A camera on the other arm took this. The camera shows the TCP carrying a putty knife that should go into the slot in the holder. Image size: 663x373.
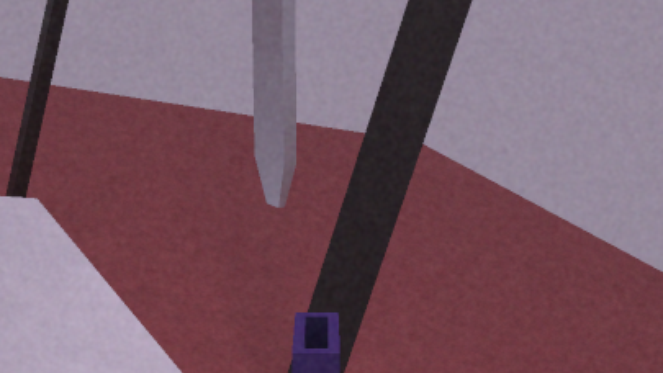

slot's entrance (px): (316, 331)
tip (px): (275, 205)
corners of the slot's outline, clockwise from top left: (305, 316), (328, 316), (328, 348), (303, 348)
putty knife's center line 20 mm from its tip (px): (274, 87)
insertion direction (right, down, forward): [0.00, 0.97, 0.26]
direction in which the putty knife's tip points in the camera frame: [0.00, 0.98, 0.21]
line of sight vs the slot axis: 67°
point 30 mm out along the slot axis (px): (315, 116)
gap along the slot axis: 9.4 mm
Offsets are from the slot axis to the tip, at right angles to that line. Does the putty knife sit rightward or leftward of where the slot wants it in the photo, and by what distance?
Leftward, 6.0 mm
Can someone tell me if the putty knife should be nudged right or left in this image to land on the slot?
It should be nudged right.
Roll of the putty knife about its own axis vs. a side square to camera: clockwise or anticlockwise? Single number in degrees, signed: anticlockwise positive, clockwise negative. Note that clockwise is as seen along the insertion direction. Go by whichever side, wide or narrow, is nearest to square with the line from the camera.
+28
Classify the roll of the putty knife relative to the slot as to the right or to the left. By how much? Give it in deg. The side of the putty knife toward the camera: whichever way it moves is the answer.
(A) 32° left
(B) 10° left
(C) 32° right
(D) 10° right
C
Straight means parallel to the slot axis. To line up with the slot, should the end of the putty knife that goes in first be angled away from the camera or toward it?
away
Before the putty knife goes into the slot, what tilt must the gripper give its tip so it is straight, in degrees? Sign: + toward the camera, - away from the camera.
-3°
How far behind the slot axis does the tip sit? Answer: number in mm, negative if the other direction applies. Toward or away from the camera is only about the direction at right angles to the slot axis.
+33.2
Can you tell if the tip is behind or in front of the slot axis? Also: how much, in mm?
33.2 mm behind
